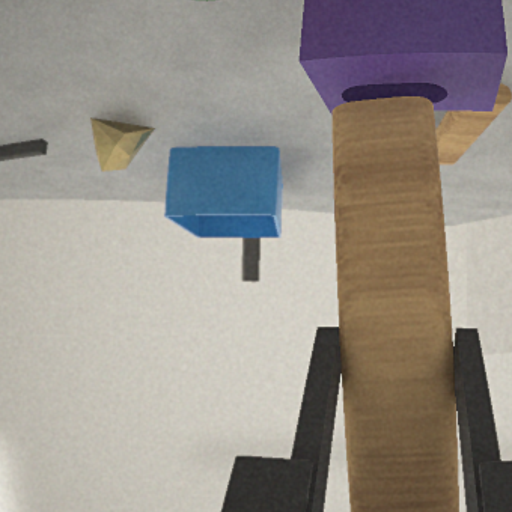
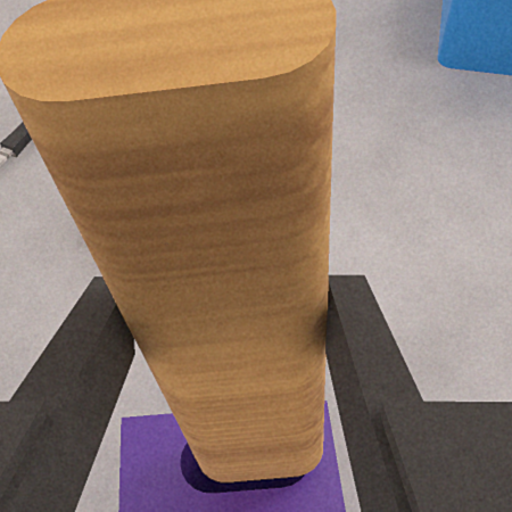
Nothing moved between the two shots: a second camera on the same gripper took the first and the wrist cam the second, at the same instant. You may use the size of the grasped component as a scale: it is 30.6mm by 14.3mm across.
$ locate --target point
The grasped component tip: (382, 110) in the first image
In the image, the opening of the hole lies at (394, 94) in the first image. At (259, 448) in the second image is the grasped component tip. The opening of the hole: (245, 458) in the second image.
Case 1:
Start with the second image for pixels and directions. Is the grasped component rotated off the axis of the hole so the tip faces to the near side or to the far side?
far side

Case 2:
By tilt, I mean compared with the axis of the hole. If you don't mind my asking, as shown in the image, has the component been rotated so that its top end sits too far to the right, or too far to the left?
Its top end sits 4° too far to the left.

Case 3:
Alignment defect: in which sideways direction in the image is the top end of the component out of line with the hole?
Left

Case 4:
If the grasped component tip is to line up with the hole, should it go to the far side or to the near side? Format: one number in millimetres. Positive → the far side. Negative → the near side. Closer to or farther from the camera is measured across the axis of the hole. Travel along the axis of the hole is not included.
-0.4

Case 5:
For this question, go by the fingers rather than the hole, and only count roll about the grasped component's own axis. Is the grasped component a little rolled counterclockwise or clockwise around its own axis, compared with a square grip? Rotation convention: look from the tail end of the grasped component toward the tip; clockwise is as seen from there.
counterclockwise

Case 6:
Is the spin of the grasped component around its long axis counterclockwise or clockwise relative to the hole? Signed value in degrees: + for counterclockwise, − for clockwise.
-1

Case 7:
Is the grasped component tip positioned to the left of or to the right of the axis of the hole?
right

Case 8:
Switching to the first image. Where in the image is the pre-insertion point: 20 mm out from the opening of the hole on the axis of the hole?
(394, 156)

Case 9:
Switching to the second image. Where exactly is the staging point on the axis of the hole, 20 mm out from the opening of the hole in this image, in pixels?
(243, 425)

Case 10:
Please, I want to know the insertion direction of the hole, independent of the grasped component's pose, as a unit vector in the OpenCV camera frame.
[0.04, 0.63, 0.78]

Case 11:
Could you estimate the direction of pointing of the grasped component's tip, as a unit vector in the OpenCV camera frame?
[0.11, 0.55, 0.83]

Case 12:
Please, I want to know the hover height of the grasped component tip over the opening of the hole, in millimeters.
5.0

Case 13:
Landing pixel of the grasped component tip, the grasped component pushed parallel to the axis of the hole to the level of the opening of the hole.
(259, 456)

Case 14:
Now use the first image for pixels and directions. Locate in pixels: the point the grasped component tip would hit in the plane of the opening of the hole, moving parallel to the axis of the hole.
(382, 95)
